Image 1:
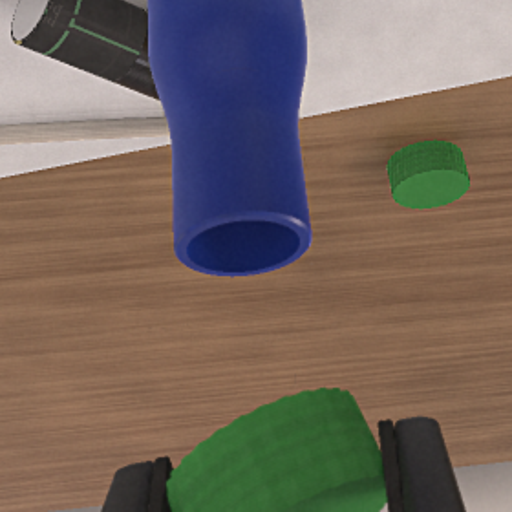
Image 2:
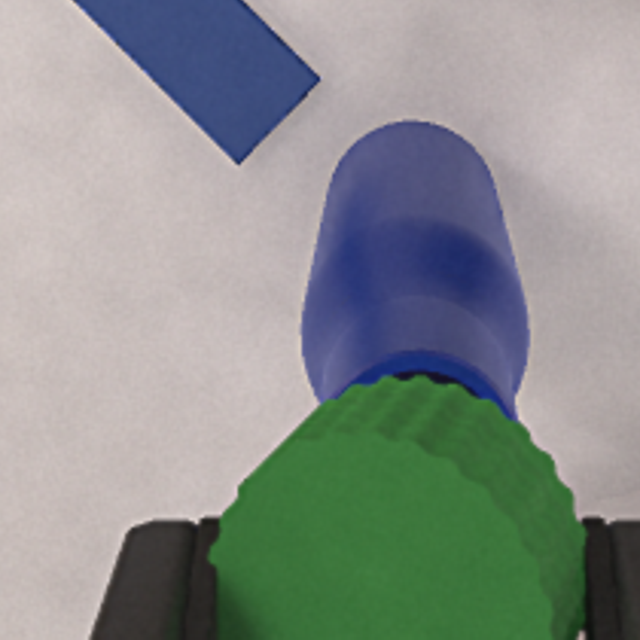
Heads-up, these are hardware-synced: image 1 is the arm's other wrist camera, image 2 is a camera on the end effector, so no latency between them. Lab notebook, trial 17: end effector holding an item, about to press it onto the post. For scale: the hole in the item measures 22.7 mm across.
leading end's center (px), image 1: (263, 446)
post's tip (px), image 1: (243, 247)
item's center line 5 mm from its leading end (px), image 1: (278, 484)
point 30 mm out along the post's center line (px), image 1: (260, 465)
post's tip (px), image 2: (418, 458)
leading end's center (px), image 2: (423, 549)
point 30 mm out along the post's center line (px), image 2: (422, 615)
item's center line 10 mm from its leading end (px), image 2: (382, 610)
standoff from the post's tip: 26.9 mm
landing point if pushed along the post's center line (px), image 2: (419, 420)
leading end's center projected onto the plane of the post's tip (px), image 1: (248, 257)
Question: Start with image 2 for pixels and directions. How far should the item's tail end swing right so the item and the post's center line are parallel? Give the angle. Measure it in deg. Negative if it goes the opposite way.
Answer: 19
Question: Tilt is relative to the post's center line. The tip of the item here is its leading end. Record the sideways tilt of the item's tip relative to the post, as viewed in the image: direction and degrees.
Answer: Right, 19°
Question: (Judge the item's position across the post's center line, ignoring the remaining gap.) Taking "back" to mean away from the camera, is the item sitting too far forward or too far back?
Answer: too far forward
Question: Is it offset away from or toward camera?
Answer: Toward
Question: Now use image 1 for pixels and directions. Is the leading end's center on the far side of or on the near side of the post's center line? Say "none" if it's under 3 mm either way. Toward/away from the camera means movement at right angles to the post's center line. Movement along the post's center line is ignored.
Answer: far side
